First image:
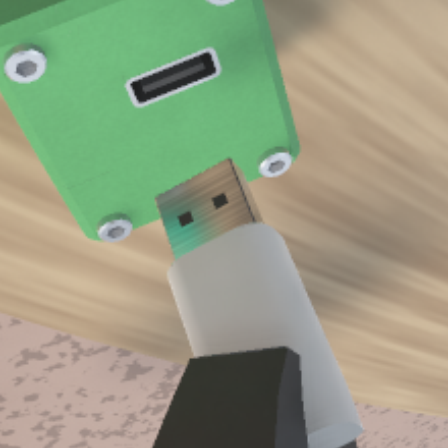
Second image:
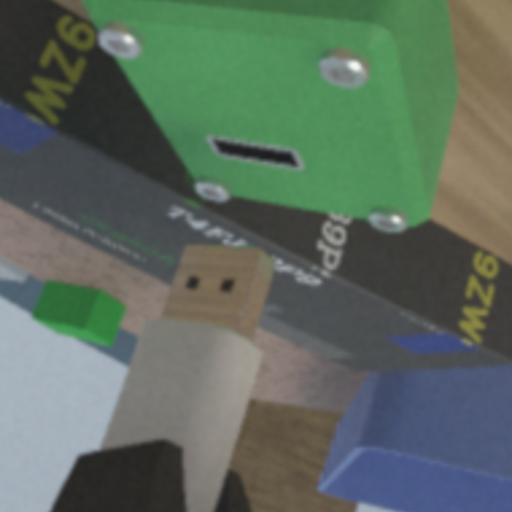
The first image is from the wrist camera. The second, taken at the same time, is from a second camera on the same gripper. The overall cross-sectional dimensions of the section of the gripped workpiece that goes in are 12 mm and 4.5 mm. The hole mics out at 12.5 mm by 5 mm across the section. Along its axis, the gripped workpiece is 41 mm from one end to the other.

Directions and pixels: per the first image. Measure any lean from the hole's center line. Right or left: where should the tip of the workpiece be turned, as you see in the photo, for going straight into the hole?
left
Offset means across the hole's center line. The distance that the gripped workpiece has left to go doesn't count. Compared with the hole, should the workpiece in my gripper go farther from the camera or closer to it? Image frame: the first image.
It should go closer to the camera.
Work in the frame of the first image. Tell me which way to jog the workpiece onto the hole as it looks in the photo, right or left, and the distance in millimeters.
Right, 2.9 millimeters
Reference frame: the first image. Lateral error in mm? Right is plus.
-2.9 mm
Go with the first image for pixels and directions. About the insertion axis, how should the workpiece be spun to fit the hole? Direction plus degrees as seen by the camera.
CW 15°
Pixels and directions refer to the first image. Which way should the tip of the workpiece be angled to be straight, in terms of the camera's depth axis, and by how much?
Away from the camera, 3°
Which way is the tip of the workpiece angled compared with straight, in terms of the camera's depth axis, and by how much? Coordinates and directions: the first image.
Toward the camera, 3°
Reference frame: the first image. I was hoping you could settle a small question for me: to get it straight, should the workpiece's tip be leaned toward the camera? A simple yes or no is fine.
No
